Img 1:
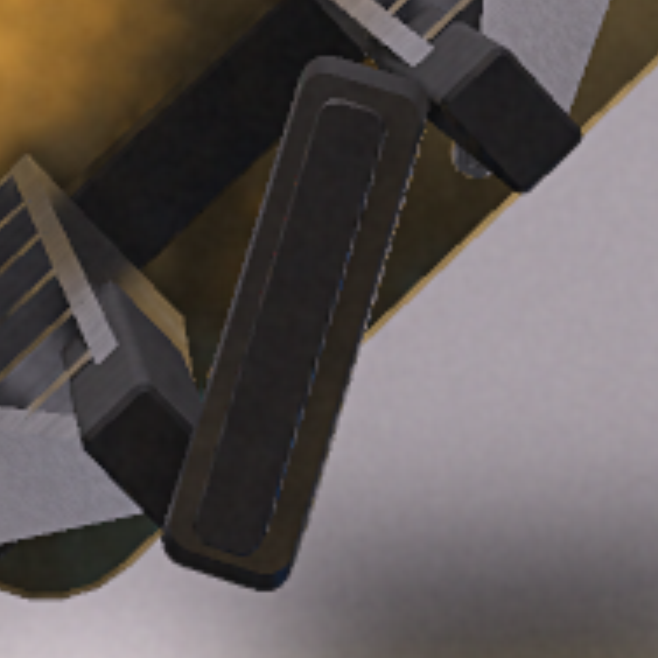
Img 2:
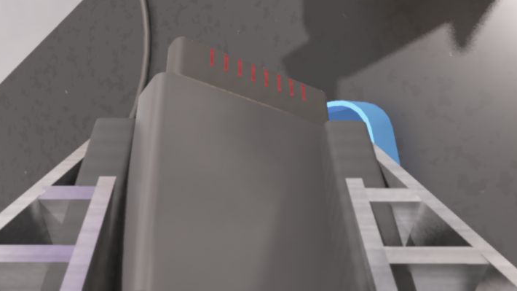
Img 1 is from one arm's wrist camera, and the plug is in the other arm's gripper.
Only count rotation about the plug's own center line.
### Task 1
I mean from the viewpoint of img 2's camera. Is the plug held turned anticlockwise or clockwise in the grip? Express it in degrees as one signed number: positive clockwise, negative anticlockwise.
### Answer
30
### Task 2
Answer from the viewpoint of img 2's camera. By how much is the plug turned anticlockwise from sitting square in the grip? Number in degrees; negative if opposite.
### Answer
-30
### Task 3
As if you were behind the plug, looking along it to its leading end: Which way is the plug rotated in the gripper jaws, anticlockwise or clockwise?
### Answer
clockwise
